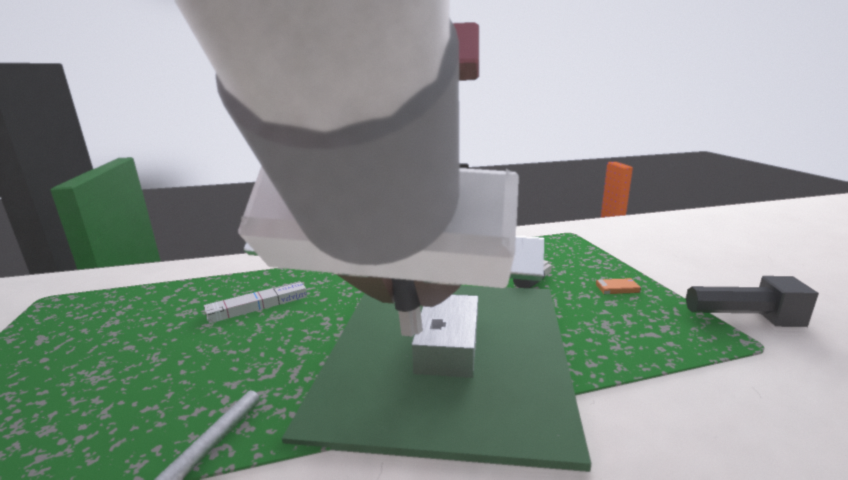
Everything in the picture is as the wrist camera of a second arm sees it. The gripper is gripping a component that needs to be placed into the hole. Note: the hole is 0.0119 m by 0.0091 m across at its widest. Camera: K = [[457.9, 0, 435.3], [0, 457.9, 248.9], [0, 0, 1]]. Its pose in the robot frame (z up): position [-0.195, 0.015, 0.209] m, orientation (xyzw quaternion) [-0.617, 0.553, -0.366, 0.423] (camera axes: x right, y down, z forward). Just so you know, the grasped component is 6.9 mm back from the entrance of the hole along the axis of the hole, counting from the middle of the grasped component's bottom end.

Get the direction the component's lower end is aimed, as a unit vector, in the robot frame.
[-0.12, -0.10, -0.99]

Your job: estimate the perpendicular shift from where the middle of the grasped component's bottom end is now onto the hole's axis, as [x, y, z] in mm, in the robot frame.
[20.4, -10.9, 0.0]

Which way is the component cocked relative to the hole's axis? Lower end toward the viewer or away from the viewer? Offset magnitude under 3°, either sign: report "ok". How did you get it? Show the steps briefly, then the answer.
Lower end at (412, 331)
20 mm back along its center line: (408, 297)
If it were straight, that would be at (410, 299)
The difference has a component of 2.4 px away from the viewer
At about 0.88 px/mm, that's 2.4 / 0.88 = 2.7 mm
Its tail end leans asin(2.7 / 20) = 8° that way, so its lower end points toward the viewer
Answer: toward

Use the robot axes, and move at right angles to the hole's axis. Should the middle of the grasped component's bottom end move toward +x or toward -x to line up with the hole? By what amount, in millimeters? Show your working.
Move to the right ≈ 14.0 mm, along [0.16, -0.99, 0.00]
Move away from the viewer ≈ 18.4 mm, along [0.99, 0.16, 0.00]
x: 14.0 × 0.16 + 18.4 × 0.99 = 20.5 mm
Answer: +x, 20.5 mm

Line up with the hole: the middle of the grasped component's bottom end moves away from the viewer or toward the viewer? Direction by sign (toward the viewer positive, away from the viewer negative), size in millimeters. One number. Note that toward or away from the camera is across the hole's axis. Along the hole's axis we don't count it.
-18.4

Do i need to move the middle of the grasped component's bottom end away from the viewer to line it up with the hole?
yes

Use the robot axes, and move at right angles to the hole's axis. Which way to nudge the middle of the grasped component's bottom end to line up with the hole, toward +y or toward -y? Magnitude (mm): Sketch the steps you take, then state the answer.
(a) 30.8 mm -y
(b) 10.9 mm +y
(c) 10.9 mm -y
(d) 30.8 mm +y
Move to the right ≈ 14.0 mm, along [0.16, -0.99, 0.00]
Move away from the viewer ≈ 18.4 mm, along [0.99, 0.16, 0.00]
y: 14.0 × -0.99 + 18.4 × 0.16 = -10.9 mm
Answer: c

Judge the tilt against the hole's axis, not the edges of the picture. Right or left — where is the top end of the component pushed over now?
It is pushed over to the left.

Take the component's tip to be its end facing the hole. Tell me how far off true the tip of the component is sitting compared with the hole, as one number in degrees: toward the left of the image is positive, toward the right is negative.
-5°

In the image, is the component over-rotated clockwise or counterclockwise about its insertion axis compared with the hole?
clockwise

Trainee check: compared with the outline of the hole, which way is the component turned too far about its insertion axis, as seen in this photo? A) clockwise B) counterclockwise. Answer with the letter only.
A
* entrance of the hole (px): (436, 324)
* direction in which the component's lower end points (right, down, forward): [0.10, 0.96, 0.25]
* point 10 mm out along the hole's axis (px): (436, 309)
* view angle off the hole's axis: 59°
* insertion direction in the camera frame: [0.02, 0.93, 0.37]
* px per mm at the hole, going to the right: 1.7
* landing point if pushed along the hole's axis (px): (412, 342)
